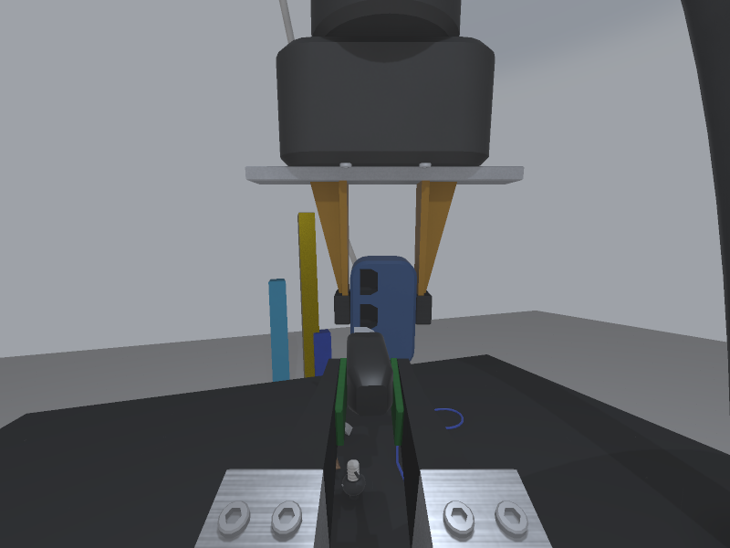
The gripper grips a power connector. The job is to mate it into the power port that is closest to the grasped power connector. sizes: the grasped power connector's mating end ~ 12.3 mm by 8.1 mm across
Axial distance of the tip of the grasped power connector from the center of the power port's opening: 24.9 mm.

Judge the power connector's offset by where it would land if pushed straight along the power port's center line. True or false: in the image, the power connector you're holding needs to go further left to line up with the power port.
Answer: False
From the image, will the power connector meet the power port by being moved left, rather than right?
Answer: No
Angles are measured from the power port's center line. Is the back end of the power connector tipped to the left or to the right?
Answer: right
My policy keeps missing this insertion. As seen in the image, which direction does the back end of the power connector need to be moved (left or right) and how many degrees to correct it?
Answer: Left, 3 degrees
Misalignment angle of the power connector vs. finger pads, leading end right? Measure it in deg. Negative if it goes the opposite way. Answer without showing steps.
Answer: -3
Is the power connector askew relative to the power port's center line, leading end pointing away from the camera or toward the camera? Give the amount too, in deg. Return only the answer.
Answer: 0°
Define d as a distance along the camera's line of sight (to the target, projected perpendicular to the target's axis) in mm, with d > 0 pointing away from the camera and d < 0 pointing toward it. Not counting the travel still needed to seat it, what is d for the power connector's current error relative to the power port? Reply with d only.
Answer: 1.2
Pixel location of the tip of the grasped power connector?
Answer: [364, 340]
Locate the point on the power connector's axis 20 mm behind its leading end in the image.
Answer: [367, 365]
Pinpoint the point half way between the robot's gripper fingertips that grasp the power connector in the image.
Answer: [368, 373]
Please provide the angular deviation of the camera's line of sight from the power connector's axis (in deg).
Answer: 24
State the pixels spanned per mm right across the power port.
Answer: 2.1
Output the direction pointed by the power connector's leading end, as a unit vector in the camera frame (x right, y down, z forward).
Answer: [-0.05, -0.20, 0.98]
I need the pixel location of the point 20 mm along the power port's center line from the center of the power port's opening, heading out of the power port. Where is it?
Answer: [369, 333]
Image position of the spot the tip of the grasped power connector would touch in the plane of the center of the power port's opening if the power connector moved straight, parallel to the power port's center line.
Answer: [364, 319]
